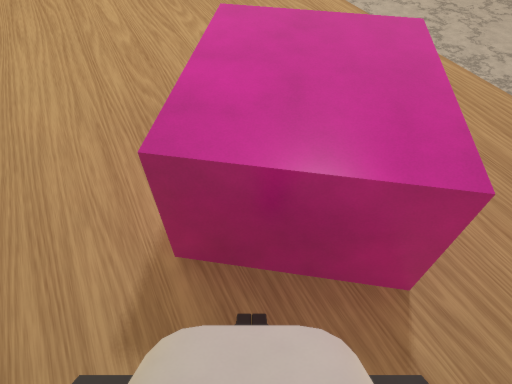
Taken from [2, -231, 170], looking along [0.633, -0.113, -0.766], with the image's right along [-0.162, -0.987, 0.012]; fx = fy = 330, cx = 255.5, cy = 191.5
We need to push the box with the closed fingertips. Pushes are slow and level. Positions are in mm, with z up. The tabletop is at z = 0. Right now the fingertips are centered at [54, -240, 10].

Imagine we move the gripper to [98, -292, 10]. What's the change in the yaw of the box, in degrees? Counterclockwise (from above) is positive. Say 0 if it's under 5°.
13
